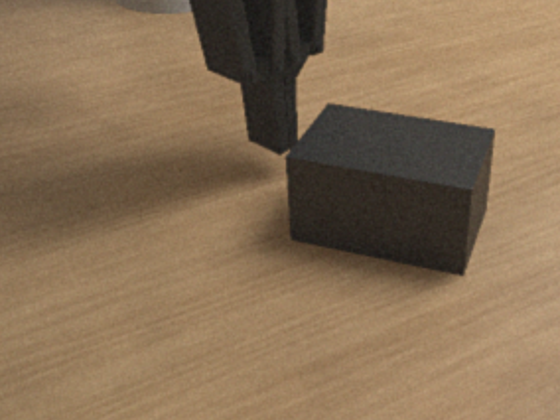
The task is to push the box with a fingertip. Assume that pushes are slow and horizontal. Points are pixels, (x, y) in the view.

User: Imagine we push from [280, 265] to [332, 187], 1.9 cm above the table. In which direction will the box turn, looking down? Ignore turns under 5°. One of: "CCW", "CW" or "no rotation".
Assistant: CW
